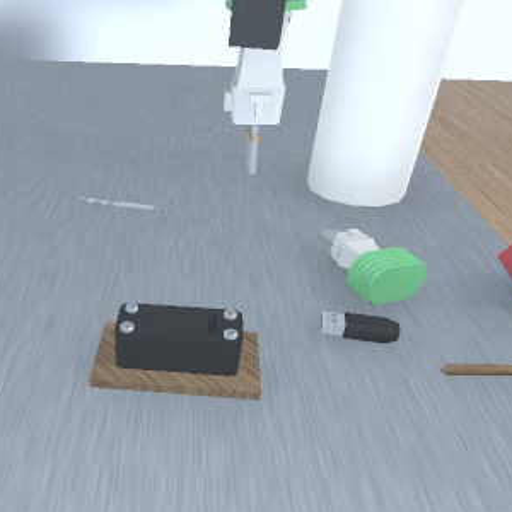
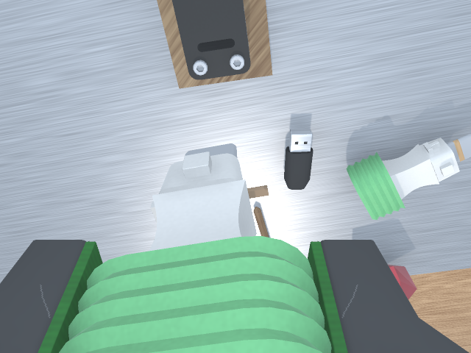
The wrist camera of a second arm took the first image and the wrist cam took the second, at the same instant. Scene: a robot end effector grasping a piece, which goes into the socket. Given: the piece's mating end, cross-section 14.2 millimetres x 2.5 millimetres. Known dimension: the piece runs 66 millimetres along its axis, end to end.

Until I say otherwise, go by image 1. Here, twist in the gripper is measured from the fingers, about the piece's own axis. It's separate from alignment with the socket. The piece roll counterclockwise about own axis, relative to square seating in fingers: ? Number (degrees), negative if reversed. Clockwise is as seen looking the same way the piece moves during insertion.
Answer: +10.8
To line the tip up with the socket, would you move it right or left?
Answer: left
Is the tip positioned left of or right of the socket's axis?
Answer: right
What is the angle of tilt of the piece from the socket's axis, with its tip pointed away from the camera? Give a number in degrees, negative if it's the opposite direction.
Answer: -1.3
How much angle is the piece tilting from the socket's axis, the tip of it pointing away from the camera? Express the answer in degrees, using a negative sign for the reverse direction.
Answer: -1.3
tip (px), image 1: [250, 168]
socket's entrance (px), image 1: [212, 324]
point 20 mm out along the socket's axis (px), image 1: [216, 283]
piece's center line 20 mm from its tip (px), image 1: [255, 106]
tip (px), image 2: [210, 150]
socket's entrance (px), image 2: [216, 45]
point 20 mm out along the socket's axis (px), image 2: [213, 62]
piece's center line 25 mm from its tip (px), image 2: [207, 208]
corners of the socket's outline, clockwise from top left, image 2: [196, 43], [233, 37], [235, 47], [198, 52]
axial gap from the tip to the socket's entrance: 67.4 mm
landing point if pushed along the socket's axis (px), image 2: [218, 64]
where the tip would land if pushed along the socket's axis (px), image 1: [230, 325]
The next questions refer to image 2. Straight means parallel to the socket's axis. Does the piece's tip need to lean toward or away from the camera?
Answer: It needs to lean toward the camera.
